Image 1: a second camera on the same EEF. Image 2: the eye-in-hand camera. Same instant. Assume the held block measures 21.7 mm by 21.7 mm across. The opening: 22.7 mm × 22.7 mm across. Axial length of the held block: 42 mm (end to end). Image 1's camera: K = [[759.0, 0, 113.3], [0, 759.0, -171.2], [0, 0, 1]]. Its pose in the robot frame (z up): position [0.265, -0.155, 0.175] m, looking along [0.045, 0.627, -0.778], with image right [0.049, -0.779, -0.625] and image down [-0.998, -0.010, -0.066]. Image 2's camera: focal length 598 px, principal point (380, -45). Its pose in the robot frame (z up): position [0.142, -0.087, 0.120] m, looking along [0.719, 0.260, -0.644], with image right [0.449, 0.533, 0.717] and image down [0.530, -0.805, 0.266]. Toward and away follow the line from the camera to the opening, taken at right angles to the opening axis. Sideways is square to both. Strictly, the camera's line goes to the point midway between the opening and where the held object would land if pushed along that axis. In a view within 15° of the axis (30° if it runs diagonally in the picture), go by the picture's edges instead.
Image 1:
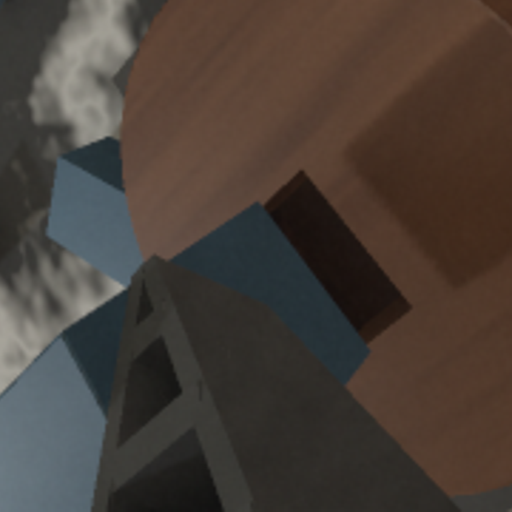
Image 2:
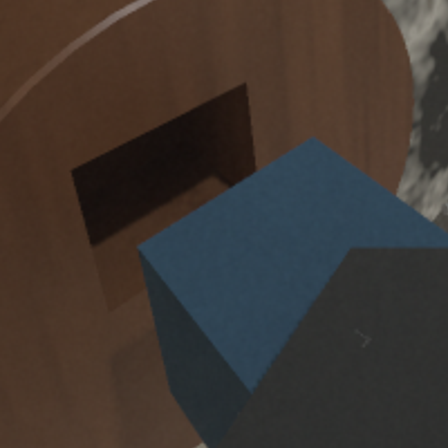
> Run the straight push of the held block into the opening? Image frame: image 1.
Yes. It's lined up and straight, so guide it straight in.
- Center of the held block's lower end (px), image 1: (264, 313)
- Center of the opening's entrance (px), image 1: (306, 276)
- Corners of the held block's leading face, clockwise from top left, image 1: (173, 282), (259, 199), (372, 350), (269, 430)
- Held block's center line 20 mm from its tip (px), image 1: (186, 385)
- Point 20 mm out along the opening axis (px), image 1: (243, 334)
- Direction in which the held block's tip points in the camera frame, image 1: [0.62, 0.06, 0.78]
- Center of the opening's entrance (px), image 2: (180, 193)
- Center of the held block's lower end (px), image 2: (243, 257)
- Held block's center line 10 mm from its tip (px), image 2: (297, 314)
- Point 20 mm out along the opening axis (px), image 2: (273, 290)
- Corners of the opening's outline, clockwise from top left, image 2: (70, 170), (246, 81), (260, 209), (108, 313)
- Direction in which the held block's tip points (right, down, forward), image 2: [-0.72, -0.27, 0.65]
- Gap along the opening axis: 14 mm
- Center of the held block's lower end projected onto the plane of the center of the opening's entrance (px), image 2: (181, 193)
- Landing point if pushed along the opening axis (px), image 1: (306, 274)
